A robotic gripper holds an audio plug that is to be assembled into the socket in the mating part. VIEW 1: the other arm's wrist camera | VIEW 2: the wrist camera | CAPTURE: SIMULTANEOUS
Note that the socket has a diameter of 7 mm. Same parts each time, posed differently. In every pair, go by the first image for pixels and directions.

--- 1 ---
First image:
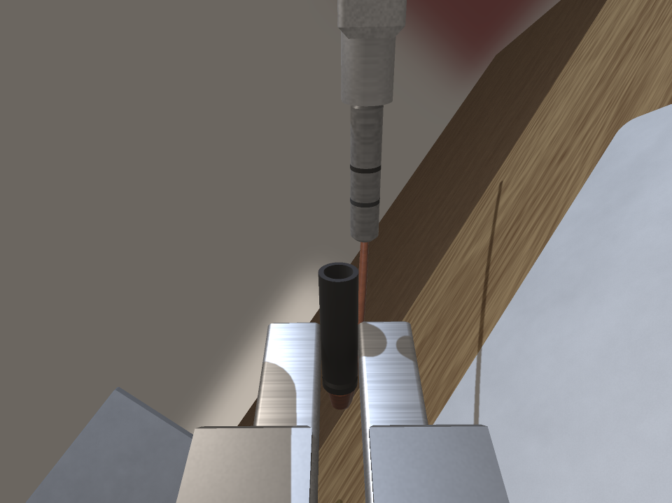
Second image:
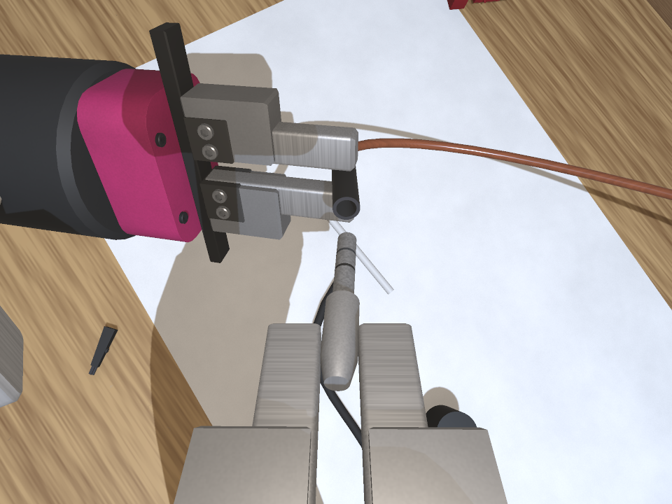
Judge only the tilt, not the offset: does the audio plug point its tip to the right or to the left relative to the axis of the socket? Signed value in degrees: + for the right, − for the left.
0
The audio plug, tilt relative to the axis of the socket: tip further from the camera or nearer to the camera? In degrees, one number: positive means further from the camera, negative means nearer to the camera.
+5

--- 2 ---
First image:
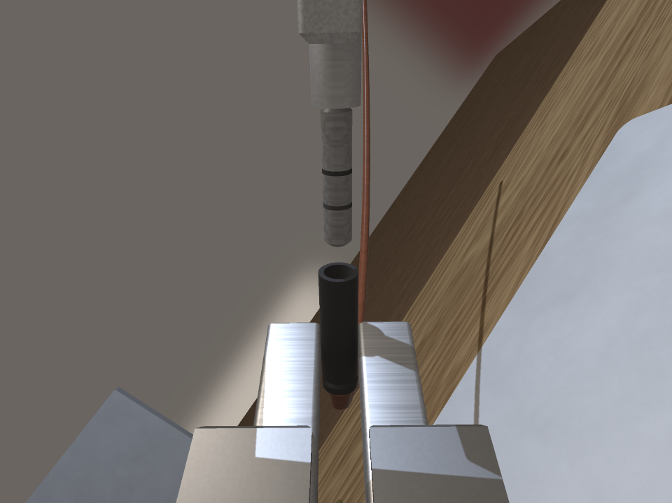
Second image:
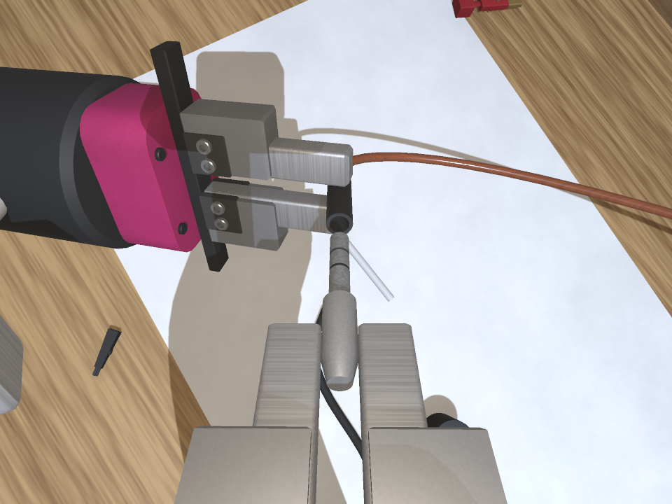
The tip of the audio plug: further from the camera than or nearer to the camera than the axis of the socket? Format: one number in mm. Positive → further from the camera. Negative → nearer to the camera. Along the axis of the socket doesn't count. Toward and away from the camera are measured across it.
0
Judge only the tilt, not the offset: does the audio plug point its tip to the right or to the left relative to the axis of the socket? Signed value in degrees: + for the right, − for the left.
0
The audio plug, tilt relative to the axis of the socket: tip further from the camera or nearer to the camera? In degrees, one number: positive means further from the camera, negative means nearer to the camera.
0

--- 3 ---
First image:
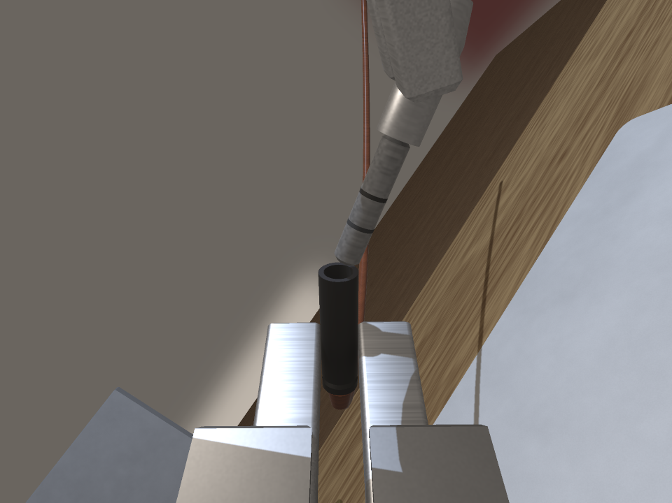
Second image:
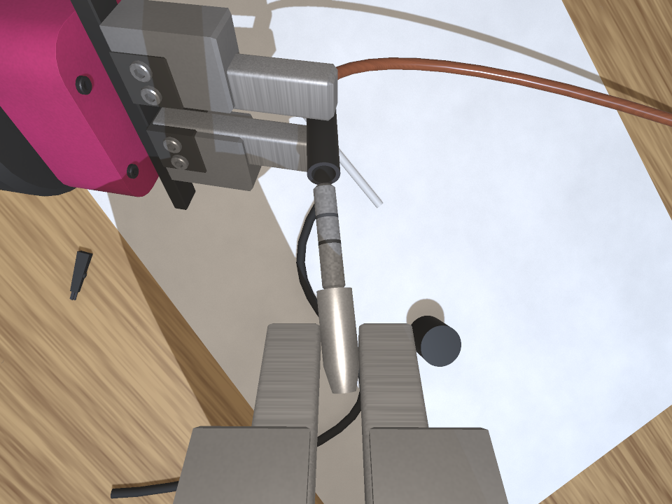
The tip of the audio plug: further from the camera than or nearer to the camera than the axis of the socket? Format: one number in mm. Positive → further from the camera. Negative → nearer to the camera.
0
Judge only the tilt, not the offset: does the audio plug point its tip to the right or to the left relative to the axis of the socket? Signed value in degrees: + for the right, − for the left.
-21
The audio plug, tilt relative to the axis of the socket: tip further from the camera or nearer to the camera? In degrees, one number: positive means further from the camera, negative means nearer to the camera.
-4

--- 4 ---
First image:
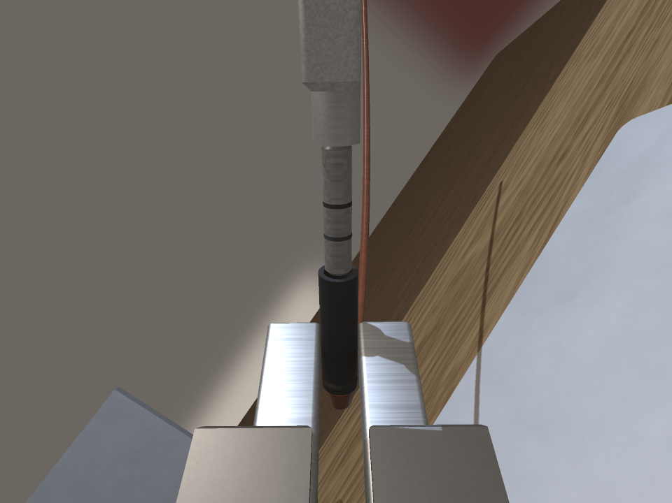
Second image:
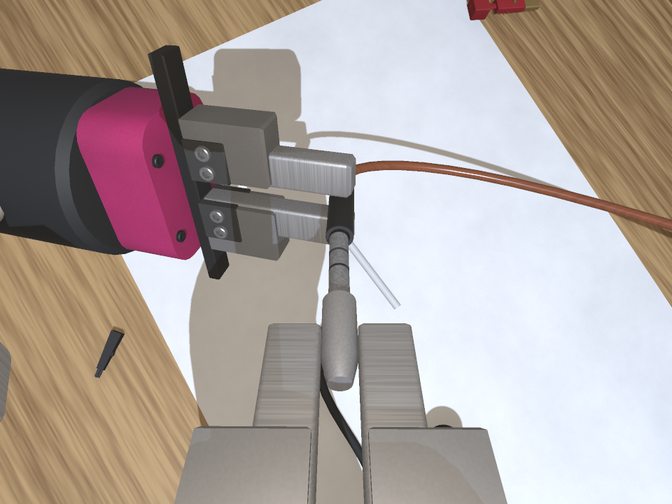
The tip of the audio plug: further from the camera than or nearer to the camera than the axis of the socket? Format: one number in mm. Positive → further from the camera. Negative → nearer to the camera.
0
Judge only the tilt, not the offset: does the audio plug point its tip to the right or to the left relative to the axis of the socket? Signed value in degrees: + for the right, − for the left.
0
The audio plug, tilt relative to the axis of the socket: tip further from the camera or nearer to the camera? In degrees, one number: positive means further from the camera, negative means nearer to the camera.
-2

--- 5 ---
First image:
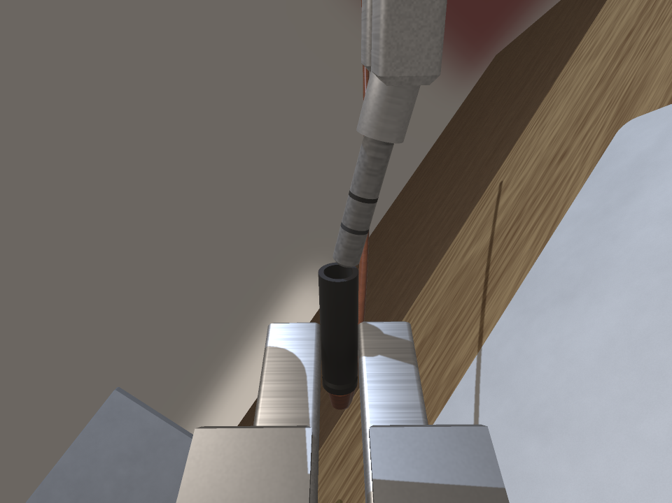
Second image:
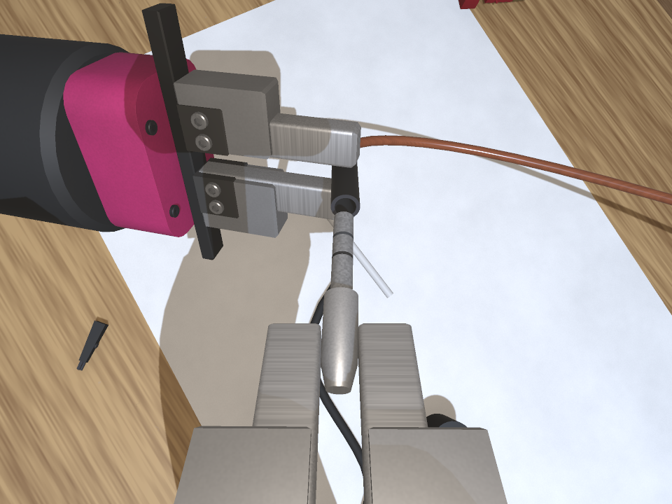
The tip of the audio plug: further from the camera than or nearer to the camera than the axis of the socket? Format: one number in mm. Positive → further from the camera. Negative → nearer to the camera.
0
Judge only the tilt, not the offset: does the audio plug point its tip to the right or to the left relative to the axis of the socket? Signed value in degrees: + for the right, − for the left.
-14
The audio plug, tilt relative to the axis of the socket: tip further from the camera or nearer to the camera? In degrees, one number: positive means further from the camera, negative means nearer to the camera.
+1
